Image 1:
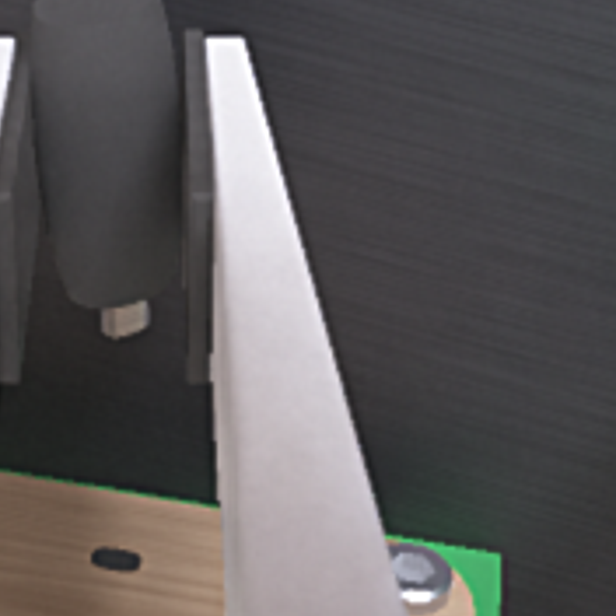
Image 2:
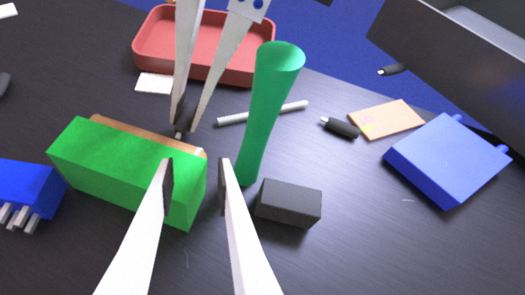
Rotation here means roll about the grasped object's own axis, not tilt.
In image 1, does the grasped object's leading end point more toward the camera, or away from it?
away
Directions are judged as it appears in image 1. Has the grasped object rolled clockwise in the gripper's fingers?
no
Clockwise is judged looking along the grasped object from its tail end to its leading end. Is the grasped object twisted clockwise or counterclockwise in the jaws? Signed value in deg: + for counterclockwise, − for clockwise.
23.4
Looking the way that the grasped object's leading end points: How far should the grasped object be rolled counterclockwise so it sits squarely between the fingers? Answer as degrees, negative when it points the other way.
-23.4
